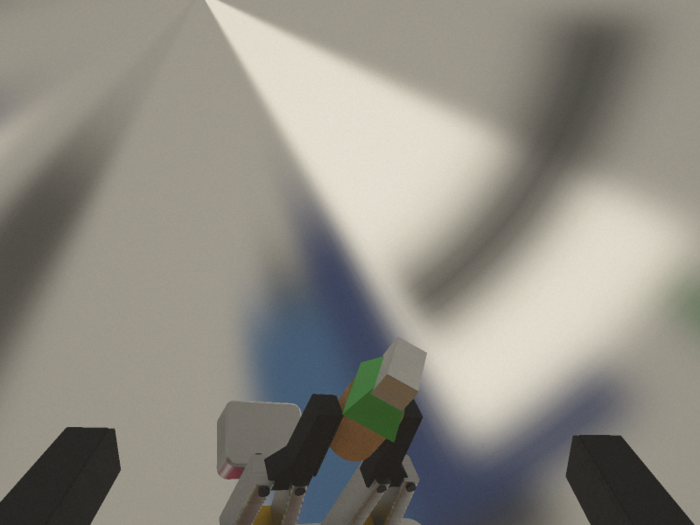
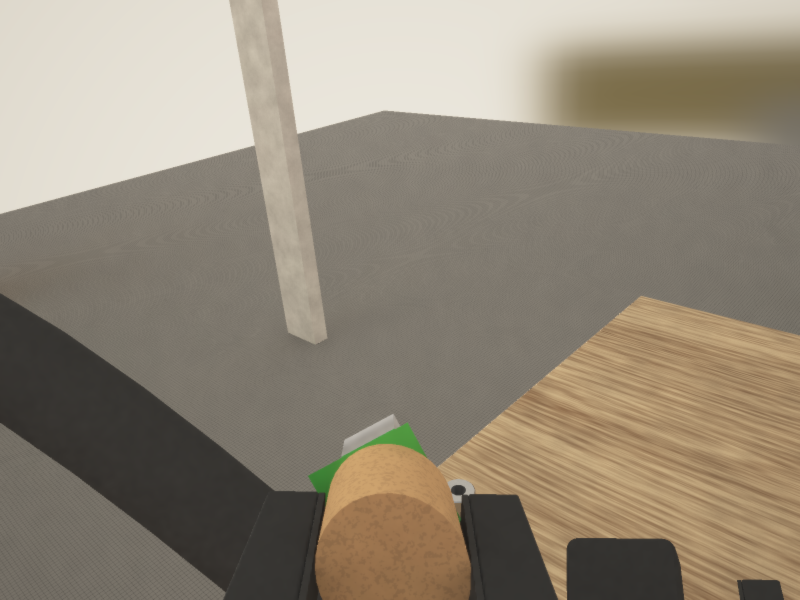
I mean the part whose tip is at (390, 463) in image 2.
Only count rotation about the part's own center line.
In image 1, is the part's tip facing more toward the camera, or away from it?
toward
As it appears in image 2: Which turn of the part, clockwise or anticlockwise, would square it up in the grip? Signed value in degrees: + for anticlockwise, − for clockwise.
-29
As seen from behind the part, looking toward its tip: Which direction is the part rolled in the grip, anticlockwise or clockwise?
anticlockwise
